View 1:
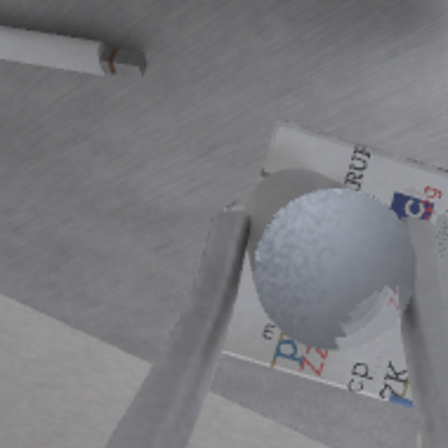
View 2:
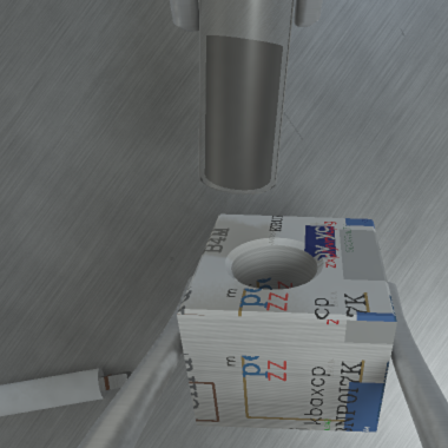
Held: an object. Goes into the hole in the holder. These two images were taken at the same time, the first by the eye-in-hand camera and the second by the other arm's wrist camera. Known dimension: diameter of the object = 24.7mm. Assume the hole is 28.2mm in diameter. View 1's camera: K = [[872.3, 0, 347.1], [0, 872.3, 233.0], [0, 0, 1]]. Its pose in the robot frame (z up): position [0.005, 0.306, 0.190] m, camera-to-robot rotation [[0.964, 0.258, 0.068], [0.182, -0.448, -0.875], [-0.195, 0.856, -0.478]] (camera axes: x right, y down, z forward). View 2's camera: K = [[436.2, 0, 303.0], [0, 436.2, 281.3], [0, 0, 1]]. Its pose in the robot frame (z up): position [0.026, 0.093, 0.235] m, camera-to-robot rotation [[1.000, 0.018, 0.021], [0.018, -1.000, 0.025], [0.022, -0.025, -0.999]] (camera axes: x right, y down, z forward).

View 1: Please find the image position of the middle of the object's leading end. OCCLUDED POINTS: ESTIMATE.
x=295, y=221
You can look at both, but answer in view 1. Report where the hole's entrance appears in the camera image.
x=329, y=277
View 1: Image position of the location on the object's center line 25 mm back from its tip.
x=306, y=233
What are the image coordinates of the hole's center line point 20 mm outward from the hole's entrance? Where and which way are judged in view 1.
x=330, y=293
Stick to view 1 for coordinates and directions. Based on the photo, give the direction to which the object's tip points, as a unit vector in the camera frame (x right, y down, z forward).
[-0.14, -0.12, 0.98]
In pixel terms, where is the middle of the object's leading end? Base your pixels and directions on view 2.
x=237, y=181
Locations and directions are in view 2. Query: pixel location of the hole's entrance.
x=274, y=261
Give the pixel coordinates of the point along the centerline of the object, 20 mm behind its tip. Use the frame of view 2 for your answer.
x=241, y=117
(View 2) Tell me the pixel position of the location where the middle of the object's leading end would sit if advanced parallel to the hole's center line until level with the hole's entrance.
x=241, y=238
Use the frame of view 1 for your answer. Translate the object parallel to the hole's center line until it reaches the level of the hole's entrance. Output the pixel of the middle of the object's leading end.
x=297, y=211
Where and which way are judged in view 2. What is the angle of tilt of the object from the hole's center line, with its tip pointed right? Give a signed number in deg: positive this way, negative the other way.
-6.3
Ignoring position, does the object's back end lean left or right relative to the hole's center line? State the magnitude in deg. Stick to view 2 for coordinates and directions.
6.3° right
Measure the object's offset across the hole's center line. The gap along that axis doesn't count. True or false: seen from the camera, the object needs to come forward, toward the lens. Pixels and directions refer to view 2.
True
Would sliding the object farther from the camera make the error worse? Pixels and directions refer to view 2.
Yes
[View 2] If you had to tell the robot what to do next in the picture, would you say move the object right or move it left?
I'd say move it right.
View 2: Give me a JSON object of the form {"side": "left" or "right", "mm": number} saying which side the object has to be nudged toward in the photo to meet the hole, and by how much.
{"side": "right", "mm": 10.8}
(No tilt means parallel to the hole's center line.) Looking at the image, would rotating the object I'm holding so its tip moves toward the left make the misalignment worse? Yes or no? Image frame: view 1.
Yes
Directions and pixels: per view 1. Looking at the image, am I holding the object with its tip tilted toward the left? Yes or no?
Yes
